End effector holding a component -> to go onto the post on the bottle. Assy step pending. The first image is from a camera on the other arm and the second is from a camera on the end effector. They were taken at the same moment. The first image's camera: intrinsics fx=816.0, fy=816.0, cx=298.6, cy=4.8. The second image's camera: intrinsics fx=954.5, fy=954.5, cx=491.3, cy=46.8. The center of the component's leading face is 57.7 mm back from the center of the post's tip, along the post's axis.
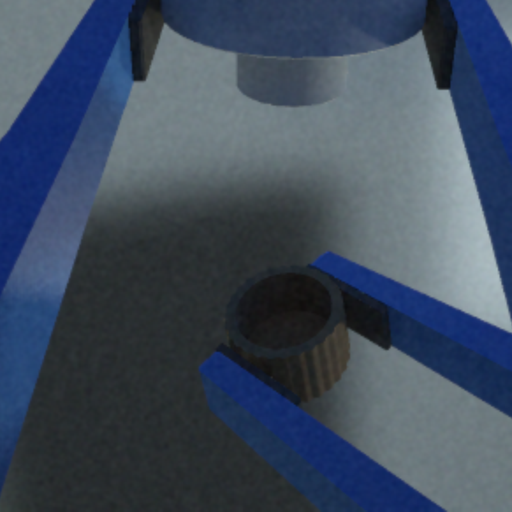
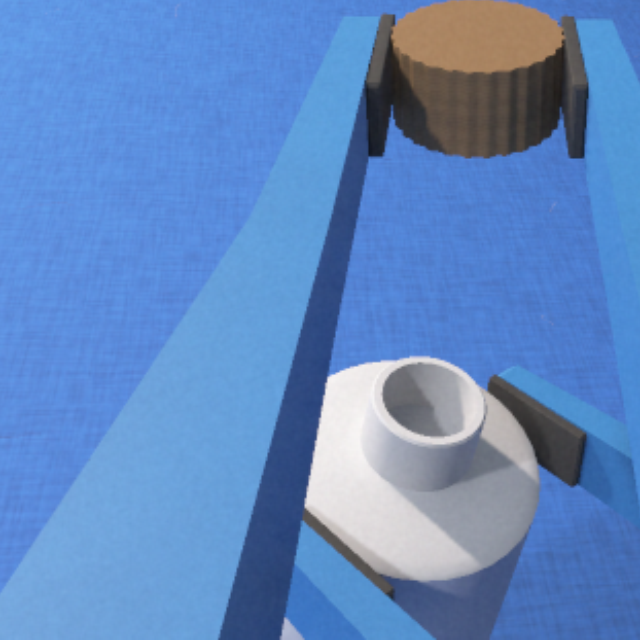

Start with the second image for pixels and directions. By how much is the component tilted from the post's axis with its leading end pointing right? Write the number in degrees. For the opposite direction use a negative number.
12
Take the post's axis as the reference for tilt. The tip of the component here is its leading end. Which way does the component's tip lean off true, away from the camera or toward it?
Away
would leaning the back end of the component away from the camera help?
yes
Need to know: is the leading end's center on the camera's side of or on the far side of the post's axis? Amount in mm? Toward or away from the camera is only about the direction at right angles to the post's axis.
far side, 4.1 mm
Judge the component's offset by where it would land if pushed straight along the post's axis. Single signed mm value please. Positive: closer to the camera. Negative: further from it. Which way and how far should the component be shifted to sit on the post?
4.1
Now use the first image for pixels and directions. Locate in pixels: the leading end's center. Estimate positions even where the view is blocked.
[283, 308]
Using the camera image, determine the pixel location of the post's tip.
[291, 85]
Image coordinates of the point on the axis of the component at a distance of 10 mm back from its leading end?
[289, 340]
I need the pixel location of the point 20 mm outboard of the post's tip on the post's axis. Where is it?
[289, 175]
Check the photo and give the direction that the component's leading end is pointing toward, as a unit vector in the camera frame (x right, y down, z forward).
[-0.14, -0.89, -0.43]
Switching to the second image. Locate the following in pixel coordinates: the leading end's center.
[476, 113]
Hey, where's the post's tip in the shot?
[429, 398]
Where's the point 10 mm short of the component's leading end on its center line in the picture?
[477, 58]
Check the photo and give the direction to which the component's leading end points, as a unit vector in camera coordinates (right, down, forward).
[-0.02, 0.90, 0.44]
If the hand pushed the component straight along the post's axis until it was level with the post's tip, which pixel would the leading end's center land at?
[407, 375]
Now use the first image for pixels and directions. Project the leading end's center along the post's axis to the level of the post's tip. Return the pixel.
[289, 72]
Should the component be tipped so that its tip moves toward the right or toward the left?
Its tip should move toward the right.
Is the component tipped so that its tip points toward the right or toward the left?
Its tip points toward the left.
